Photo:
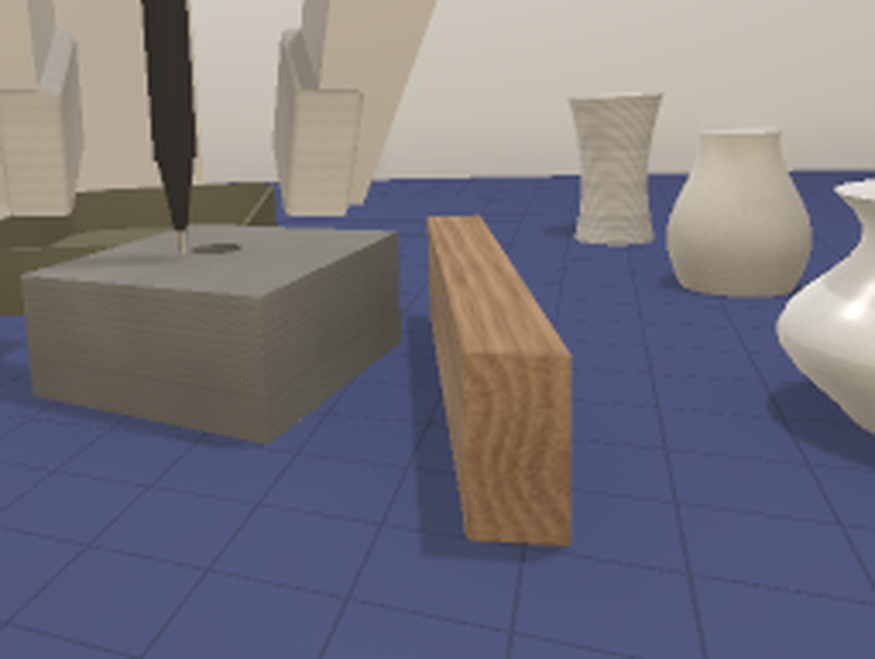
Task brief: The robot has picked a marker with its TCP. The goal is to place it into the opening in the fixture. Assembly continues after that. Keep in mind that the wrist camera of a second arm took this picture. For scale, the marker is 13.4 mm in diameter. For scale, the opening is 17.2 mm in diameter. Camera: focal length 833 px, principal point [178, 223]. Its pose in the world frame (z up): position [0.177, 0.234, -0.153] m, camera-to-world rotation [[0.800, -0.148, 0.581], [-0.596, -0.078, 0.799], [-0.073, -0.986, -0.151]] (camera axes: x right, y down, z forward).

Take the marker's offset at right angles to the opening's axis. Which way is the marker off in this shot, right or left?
It's off to the left.

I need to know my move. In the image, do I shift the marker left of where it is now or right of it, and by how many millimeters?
Right of it, 11 mm

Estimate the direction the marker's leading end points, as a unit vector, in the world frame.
[0.00, 0.01, -1.00]

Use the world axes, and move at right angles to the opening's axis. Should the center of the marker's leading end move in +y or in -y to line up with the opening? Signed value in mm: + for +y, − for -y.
+4

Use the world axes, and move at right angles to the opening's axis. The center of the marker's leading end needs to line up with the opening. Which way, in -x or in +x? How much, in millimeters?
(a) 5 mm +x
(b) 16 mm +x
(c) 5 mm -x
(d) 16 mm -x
b

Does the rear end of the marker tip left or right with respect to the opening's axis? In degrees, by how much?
Right, 0.1°

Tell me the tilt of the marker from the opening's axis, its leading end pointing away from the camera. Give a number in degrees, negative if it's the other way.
+0.3

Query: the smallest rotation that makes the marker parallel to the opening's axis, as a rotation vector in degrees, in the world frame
[0, 0, 0]

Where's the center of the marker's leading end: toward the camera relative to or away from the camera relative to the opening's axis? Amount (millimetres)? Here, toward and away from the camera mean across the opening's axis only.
Can't tell exactly from this view: somewhere between 32 mm toward and 7 mm toward. A closer look or another angle would help.
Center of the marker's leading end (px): [182, 254]
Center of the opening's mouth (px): [216, 248]
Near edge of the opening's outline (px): [216, 253]
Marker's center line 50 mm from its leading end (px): [170, 89]
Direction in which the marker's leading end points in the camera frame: [0.07, 0.99, 0.16]
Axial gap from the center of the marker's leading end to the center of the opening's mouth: 1 mm
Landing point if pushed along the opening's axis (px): [182, 258]
